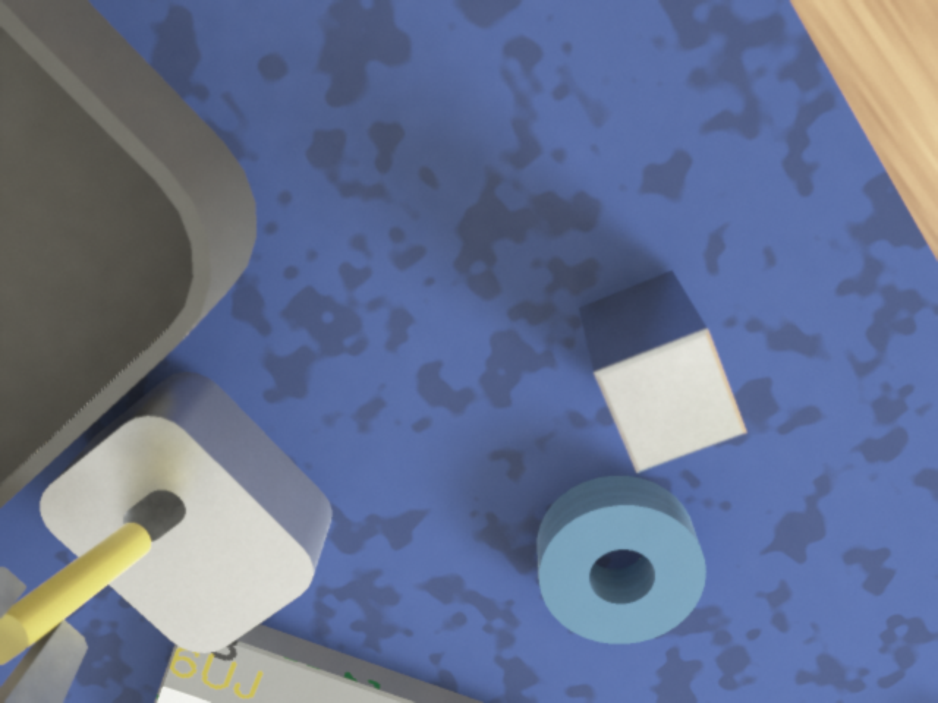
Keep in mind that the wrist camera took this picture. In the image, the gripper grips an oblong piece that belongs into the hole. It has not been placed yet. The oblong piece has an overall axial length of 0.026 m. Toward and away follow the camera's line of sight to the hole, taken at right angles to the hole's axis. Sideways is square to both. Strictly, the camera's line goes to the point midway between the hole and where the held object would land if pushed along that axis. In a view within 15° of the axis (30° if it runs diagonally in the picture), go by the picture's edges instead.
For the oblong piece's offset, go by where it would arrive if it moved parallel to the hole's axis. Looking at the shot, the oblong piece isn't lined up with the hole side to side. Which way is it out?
Left

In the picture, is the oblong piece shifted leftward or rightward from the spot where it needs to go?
It's shifted leftward.

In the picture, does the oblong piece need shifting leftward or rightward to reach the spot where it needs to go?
It needs shifting rightward.

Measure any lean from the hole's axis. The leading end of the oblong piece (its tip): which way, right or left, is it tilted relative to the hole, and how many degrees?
Right, 15°

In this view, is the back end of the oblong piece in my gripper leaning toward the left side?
Yes

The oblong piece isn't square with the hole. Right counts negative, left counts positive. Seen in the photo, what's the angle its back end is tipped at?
15°

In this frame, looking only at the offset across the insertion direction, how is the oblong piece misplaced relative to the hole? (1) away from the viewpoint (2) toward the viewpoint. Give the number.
1
